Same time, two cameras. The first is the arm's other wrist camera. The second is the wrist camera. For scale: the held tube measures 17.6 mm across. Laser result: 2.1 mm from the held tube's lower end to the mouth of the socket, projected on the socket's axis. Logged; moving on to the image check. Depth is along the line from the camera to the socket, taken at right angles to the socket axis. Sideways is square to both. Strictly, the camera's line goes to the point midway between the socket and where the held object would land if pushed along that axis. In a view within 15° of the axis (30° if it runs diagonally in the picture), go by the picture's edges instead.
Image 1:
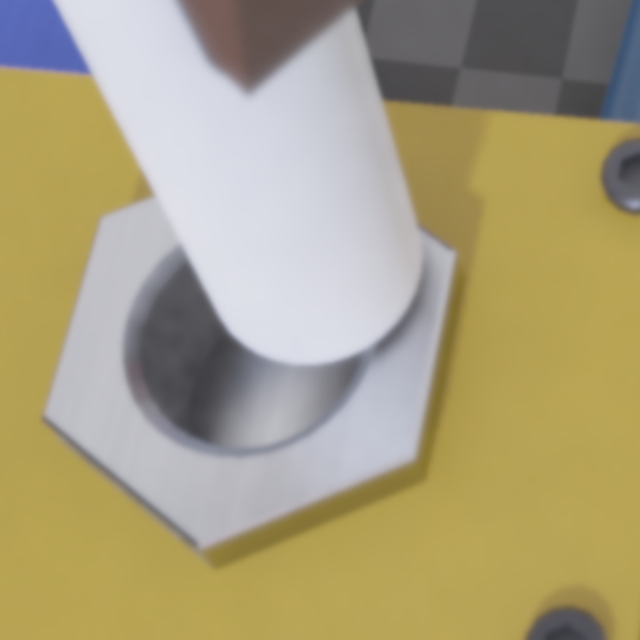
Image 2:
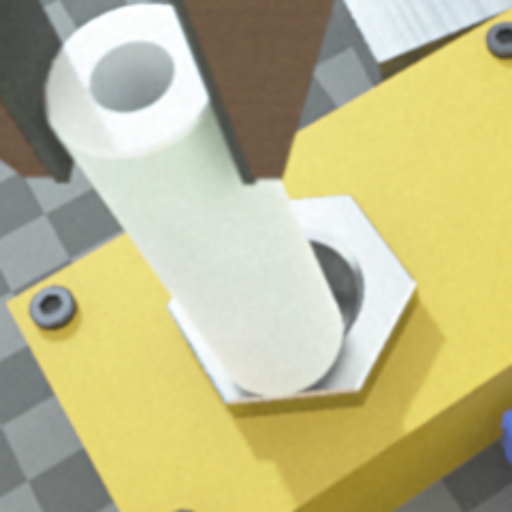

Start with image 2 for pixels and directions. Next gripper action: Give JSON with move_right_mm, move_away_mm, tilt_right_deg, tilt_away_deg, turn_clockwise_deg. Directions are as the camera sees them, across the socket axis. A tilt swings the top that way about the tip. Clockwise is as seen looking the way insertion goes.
{"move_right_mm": 3.7, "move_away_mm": 6.5, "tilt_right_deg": 3, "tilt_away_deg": 1, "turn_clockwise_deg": 0}
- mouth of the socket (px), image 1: (250, 331)
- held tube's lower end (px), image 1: (316, 262)
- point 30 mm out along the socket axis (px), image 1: (155, 178)
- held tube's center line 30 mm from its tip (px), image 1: (251, 101)
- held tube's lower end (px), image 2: (280, 335)
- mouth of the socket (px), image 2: (291, 293)
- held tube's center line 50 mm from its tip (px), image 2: (180, 160)
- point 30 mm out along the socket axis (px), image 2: (251, 189)
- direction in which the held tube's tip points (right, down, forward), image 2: [0.08, 0.51, 0.86]
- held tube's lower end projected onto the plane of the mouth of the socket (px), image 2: (282, 341)
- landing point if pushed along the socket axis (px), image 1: (321, 272)
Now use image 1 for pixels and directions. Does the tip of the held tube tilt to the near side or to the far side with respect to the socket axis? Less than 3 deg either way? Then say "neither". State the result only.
neither
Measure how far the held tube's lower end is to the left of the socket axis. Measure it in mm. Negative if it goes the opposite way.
-7.4
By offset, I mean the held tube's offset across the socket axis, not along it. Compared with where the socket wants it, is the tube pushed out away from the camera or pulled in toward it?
Pushed out
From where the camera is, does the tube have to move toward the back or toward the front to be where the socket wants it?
front
